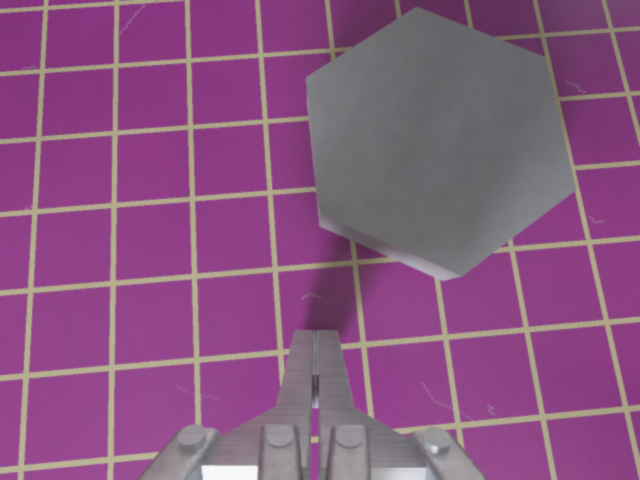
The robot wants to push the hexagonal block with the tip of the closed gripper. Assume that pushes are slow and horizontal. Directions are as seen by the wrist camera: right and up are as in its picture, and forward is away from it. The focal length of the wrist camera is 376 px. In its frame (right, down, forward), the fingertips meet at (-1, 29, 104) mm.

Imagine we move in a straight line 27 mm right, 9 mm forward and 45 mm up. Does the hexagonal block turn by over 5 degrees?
No

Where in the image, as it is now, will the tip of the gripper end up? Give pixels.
(406, 186)

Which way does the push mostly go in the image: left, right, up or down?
up

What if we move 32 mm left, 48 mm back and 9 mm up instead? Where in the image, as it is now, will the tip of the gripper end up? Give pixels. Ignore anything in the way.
(97, 372)

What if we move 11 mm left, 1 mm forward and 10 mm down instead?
(277, 377)
